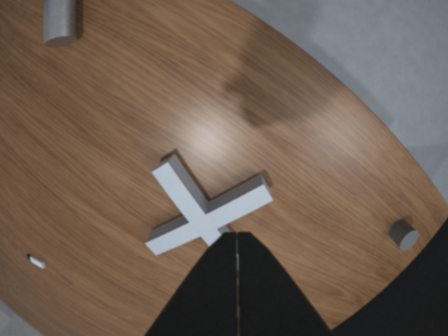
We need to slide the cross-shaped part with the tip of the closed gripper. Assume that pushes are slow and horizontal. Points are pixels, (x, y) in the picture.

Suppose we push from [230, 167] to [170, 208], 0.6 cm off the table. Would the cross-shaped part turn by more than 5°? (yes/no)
yes
